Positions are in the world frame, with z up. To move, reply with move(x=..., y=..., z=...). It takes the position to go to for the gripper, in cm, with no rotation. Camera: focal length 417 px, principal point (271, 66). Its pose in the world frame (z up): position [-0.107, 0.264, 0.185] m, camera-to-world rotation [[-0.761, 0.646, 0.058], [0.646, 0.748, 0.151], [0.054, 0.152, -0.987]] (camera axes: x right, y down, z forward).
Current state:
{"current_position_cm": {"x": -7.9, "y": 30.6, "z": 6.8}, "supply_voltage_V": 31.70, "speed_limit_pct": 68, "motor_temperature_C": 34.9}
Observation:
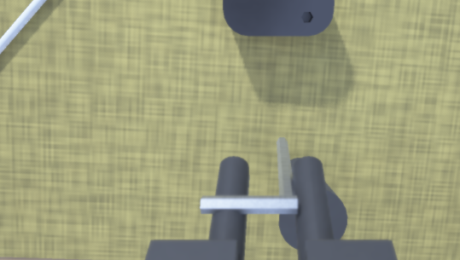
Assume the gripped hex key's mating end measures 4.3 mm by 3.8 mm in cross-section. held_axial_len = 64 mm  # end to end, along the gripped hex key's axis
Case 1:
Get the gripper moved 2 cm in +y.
move(x=-7.9, y=32.6, z=6.8)
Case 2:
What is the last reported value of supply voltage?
31.70 V
